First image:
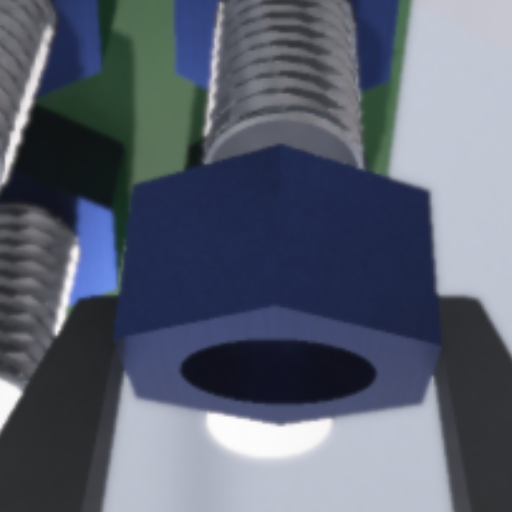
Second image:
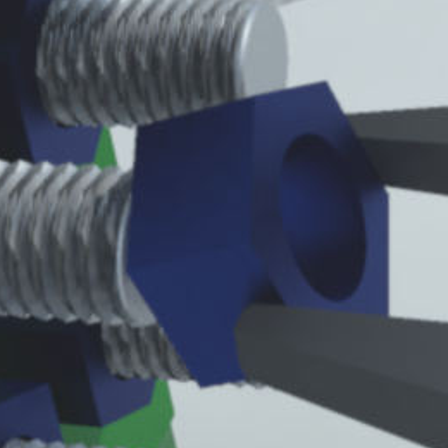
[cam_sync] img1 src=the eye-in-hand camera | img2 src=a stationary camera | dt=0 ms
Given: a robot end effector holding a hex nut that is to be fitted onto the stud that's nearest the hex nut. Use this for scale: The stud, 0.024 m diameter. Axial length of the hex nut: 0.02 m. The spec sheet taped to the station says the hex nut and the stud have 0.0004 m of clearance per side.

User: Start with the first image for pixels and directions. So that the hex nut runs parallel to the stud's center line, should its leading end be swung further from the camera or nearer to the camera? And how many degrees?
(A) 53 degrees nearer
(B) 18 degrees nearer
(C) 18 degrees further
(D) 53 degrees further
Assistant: C
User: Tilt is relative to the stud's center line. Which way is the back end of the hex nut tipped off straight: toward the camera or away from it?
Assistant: The back end is tipped away from the camera.
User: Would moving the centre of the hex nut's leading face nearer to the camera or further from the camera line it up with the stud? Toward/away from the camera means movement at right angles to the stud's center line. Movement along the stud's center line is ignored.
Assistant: nearer
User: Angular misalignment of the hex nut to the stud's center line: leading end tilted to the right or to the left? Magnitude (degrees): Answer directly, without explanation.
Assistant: right, 1 degree
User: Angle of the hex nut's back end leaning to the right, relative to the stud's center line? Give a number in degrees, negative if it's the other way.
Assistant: -1
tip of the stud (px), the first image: [283, 177]
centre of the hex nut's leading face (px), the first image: [282, 223]
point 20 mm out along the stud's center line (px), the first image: [282, 288]
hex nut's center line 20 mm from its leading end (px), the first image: [278, 371]
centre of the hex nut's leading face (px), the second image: [205, 244]
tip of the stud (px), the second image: [157, 247]
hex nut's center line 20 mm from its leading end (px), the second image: [322, 217]
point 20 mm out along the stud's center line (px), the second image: [284, 256]
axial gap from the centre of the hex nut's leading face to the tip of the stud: 7.8 mm
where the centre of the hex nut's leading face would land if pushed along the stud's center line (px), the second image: [156, 241]
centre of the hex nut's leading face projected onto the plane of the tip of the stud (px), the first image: [282, 183]
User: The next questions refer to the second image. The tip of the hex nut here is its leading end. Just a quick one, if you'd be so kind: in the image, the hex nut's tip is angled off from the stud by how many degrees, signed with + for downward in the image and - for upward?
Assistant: +14°
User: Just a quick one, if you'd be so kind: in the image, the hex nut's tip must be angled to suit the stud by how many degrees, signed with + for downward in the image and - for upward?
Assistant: -14°
